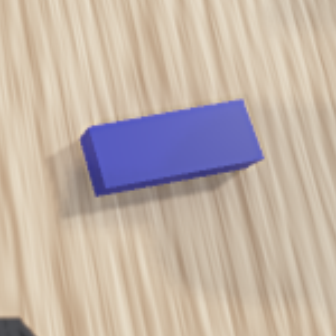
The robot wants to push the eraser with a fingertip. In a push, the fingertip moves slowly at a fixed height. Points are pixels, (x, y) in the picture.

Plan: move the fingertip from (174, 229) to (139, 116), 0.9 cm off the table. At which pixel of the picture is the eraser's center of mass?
(168, 148)

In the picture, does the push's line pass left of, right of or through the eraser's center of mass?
Left of it

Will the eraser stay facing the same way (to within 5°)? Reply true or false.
false
